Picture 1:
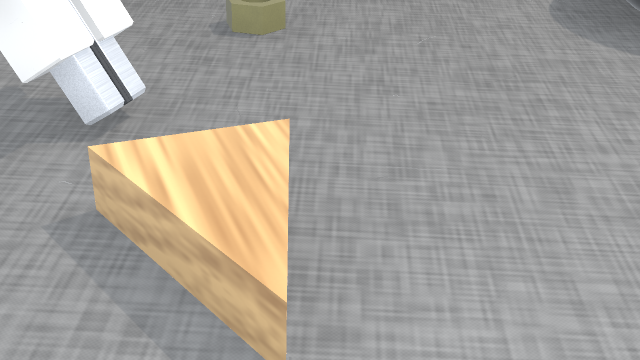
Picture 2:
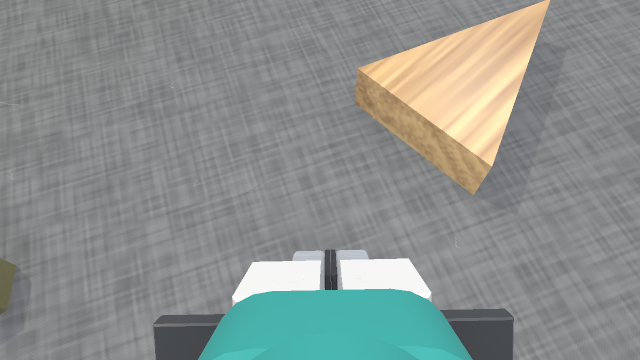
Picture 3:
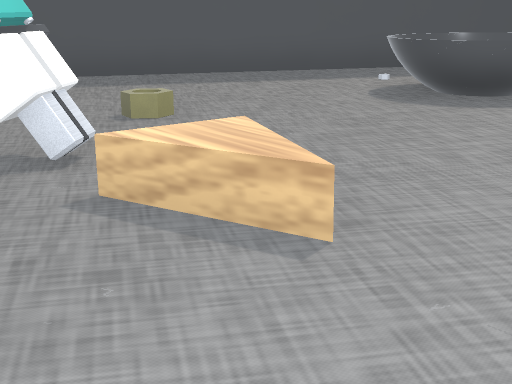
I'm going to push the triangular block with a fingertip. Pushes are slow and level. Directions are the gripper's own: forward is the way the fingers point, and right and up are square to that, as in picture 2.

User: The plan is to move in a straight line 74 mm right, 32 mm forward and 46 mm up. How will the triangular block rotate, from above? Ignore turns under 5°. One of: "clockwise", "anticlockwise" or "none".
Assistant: anticlockwise

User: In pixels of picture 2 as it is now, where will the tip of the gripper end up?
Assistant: (491, 145)
